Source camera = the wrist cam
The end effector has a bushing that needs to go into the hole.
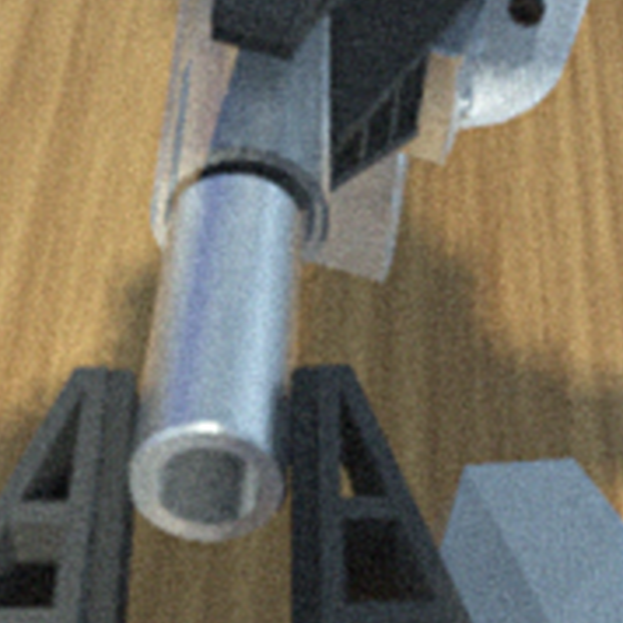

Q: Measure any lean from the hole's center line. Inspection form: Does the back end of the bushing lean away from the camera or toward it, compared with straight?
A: The back end leans 2° toward the camera.
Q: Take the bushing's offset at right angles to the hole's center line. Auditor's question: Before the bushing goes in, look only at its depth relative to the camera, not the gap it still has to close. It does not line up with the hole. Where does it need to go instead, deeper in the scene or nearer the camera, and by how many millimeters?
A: Deeper in the scene, 3.4 mm
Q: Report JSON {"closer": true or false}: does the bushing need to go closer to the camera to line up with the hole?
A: {"closer": false}
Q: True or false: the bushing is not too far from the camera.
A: True
